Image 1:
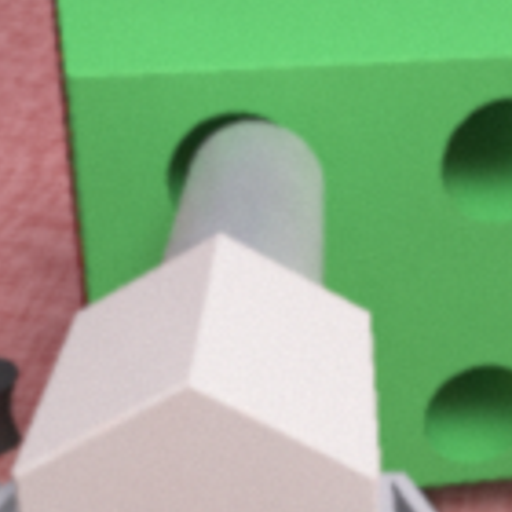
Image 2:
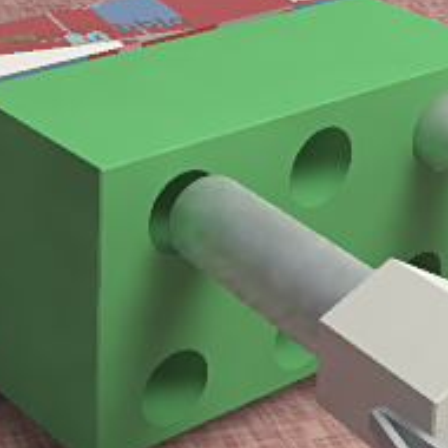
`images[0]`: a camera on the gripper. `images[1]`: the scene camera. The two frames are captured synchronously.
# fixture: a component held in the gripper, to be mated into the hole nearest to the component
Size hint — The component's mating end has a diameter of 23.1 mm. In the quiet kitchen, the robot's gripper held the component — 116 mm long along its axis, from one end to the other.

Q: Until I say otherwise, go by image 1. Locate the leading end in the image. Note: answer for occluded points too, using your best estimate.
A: (256,186)
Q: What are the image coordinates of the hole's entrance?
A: (234,177)
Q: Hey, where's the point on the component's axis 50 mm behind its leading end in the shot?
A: (239,298)
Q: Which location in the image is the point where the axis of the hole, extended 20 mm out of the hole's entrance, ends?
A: (251,226)
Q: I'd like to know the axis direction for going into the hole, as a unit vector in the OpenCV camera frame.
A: [-0.19, -0.57, 0.80]
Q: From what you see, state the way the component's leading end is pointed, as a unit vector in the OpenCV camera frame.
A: [0.00, -0.50, 0.87]
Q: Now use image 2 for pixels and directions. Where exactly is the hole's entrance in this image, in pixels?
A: (184,213)
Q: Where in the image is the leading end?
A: (204,216)
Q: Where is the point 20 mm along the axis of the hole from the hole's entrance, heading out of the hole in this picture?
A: (236,243)
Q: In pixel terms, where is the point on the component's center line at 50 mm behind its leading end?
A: (312,291)
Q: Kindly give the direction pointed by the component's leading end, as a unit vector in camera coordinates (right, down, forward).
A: [-0.46, -0.39, 0.79]
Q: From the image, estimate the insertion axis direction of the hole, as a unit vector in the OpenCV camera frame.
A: [-0.63, -0.42, 0.66]
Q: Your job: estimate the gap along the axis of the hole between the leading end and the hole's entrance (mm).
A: 4 mm
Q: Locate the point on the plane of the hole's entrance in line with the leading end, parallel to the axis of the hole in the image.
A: (194,209)
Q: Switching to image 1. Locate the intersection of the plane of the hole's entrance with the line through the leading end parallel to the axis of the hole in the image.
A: (253,176)
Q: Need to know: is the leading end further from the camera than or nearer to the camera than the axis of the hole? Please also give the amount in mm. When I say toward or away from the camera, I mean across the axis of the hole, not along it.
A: Further, 1 mm
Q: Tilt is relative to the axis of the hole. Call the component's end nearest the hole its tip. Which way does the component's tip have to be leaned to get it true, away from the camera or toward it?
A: Toward
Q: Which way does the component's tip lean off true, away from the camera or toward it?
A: Away
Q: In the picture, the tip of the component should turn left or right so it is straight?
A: left
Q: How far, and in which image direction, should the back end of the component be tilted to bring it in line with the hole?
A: 9° to the right
